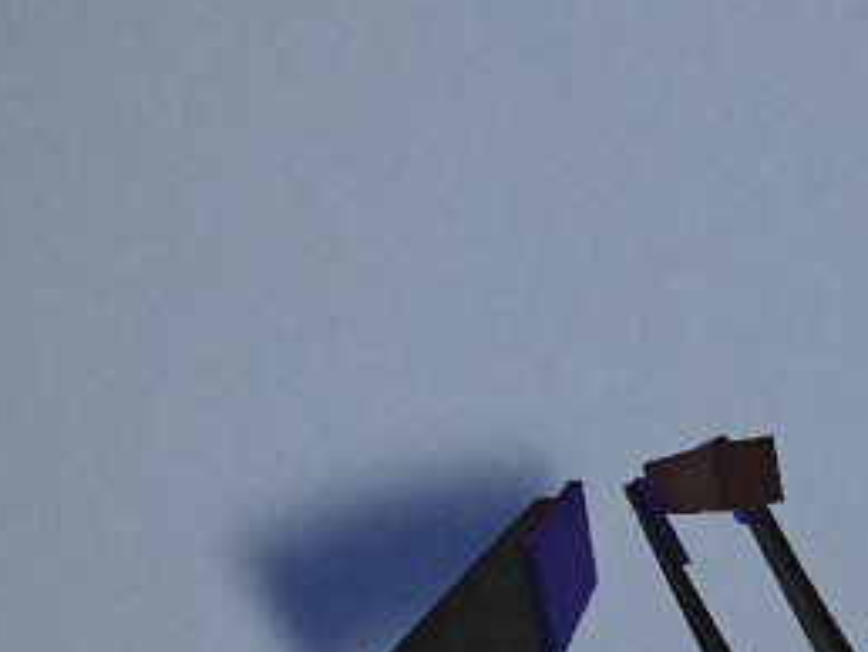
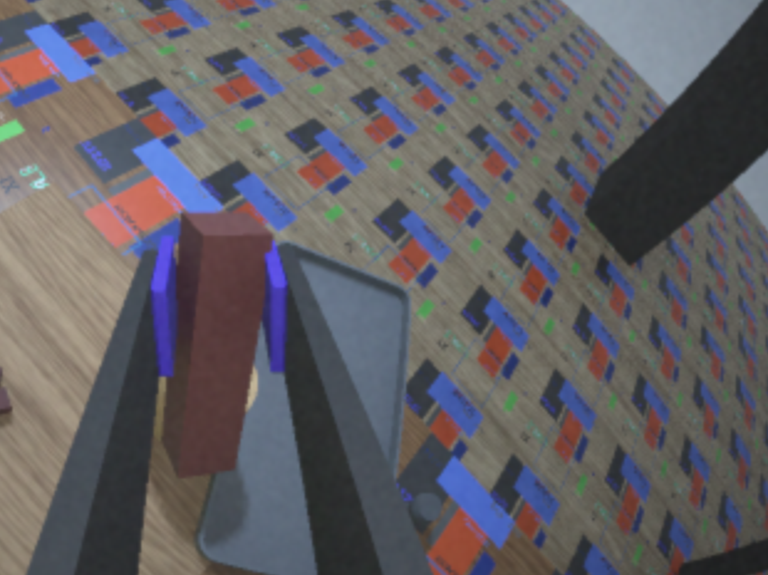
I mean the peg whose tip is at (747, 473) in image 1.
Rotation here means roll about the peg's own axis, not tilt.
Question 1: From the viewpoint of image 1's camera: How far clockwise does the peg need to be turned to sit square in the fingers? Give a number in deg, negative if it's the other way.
-20
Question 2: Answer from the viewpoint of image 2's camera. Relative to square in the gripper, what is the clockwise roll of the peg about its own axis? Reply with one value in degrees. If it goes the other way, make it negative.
-20
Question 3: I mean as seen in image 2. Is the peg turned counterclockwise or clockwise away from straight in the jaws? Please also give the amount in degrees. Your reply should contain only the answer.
counterclockwise, 20°
